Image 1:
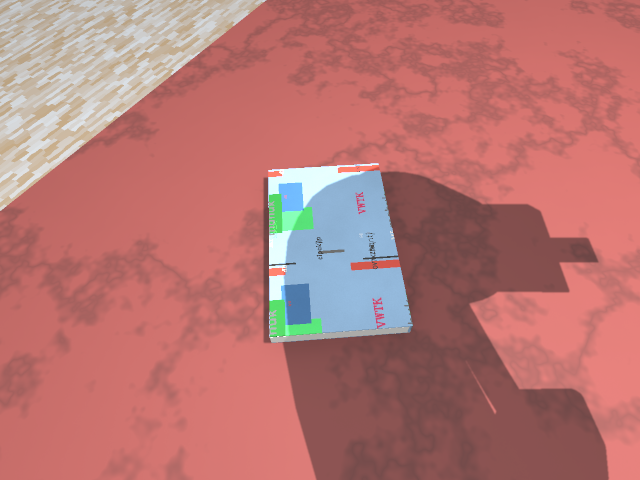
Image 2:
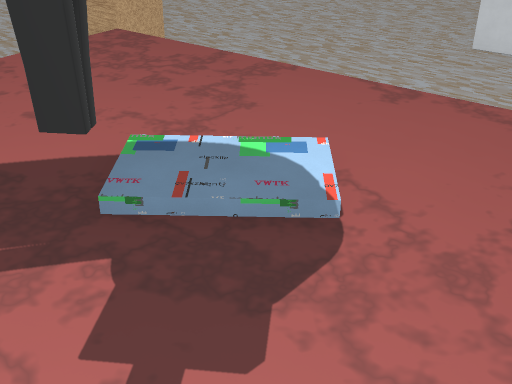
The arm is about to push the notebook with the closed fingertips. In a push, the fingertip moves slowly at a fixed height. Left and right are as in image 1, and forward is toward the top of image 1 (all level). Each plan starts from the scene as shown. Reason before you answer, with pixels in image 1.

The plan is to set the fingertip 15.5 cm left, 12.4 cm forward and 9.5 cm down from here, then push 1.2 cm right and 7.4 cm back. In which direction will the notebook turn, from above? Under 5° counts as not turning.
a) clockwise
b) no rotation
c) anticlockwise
Center of mass: [331, 242]
Path: [336, 147] to [354, 216]
Looking along the push, its line passes 2.2 cm left of the center of mass.
Pushing on the left turns it clockwise.
Answer: a

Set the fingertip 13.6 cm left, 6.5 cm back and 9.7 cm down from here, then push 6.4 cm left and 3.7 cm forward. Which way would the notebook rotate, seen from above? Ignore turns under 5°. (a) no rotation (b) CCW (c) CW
Center of mass: [331, 242]
Path: [374, 370] to [273, 312]
Looking along the push, its line passes 6.7 cm left of the center of mass.
Pushing on the left turns it clockwise.
Answer: c

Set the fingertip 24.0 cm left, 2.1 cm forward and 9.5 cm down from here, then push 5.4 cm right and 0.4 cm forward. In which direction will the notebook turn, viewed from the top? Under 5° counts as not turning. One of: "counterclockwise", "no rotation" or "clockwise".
Center of mass: [331, 242]
Path: [221, 248] to [296, 243]
The line of the push goes through the center of mass.
That leaves almost no lever to turn it.
Answer: no rotation

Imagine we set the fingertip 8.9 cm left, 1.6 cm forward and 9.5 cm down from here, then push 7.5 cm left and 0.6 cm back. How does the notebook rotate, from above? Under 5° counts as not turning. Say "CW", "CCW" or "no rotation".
Center of mass: [331, 242]
Path: [432, 254] to [327, 261]
Looking along the push, its line passes 1.7 cm left of the center of mass.
Pushing on the left turns it clockwise.
Answer: CW

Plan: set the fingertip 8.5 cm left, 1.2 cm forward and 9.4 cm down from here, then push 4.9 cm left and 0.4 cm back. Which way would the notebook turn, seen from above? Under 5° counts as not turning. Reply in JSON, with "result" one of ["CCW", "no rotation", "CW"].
Center of mass: [331, 242]
Path: [440, 258] to [370, 263]
Looking along the push, its line passes 2.1 cm left of the center of mass.
Pushing on the left turns it clockwise.
Answer: {"result": "CW"}

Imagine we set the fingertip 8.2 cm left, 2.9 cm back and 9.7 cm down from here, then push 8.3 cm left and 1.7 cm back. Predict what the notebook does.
Center of mass: [331, 242]
Path: [452, 314] to [325, 339]
Looking along the push, its line passes 7.0 cm left of the center of mass.
Pushing on the left turns it clockwise.
Answer: It slides, and turns clockwise by about 30° (seen from above).
